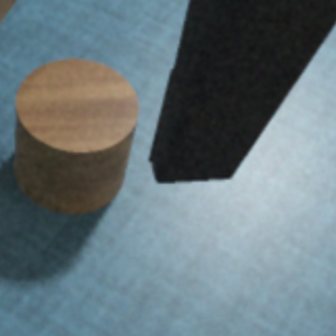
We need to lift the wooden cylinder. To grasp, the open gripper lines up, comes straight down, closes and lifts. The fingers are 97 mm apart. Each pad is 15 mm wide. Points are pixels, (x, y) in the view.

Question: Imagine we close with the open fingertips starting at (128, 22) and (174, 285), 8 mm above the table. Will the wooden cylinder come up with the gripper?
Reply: No.
